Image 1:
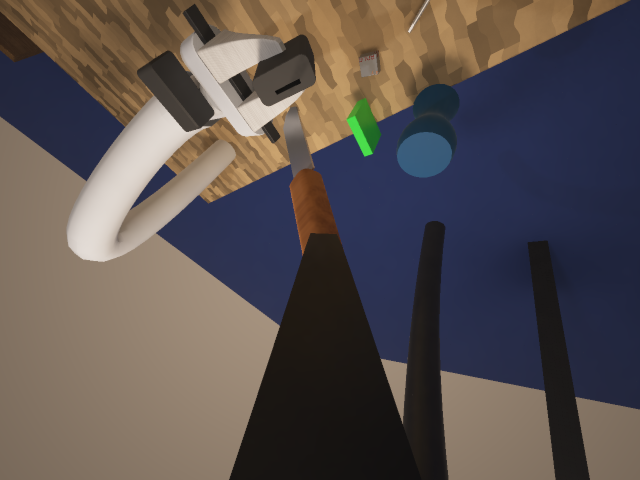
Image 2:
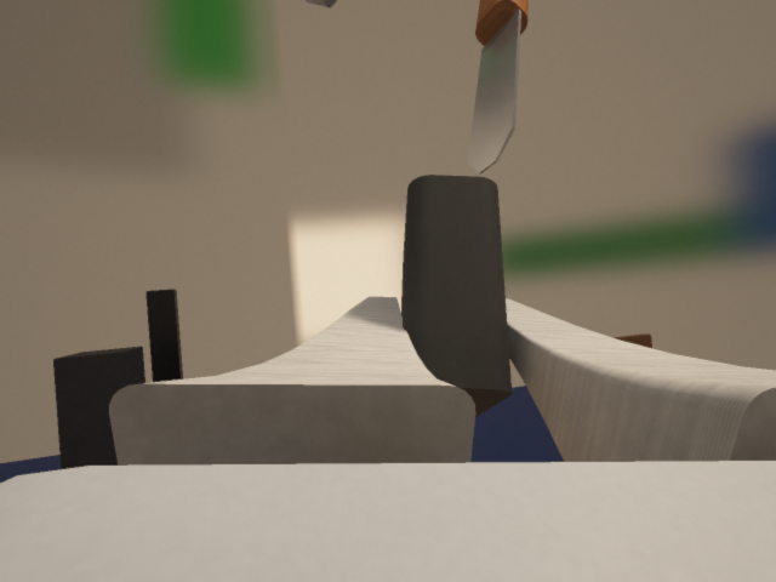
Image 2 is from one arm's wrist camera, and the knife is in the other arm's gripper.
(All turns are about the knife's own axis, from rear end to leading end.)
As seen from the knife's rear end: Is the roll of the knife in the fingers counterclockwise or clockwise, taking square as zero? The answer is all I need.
Clockwise

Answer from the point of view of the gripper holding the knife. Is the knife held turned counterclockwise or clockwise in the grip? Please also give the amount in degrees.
31 degrees clockwise

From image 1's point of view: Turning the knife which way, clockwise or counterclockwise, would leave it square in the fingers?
Counterclockwise

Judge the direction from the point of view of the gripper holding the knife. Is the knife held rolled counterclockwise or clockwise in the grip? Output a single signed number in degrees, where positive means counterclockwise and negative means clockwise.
-31
